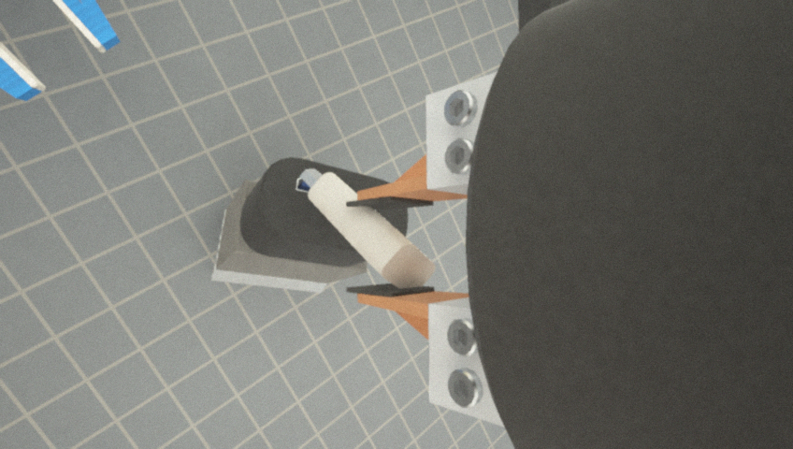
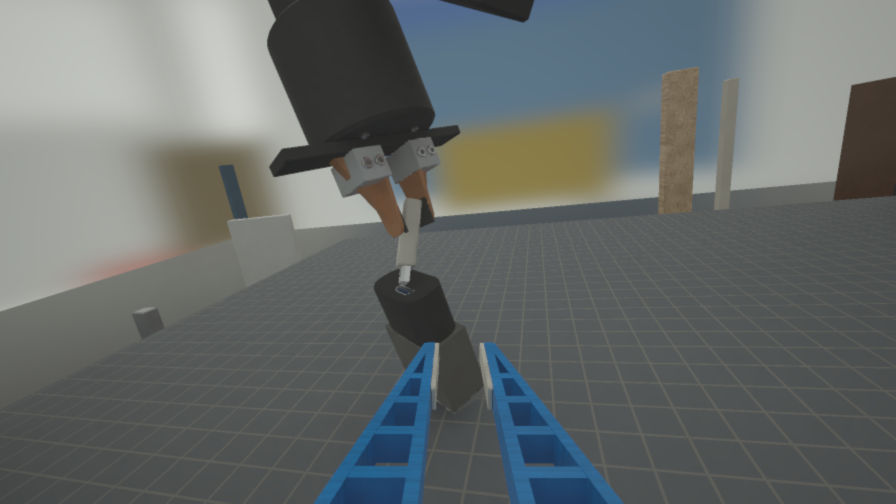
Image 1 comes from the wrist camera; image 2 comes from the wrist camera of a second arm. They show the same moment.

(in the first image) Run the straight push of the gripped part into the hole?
Not yet. Swing the gripped part's tail end 13 degrees left and 40 degrees toward the top of the picture, pivoting on its tip. Turn it 22 degrees counterclockwise, as seen from its tail end. Shift the gripped part 2 mm right. Then guide it straight in.
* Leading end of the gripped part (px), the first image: (319, 182)
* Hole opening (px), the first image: (320, 186)
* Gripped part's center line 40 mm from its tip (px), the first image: (393, 254)
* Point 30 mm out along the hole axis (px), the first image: (361, 152)
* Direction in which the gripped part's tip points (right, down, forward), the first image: [-0.56, -0.49, 0.67]
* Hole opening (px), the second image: (403, 290)
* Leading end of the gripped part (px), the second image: (403, 283)
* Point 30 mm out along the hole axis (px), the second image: (383, 242)
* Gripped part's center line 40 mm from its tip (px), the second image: (410, 214)
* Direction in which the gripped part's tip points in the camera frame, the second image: [-0.08, 0.97, -0.23]
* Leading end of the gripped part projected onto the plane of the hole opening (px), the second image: (406, 290)
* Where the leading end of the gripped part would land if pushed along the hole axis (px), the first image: (314, 187)
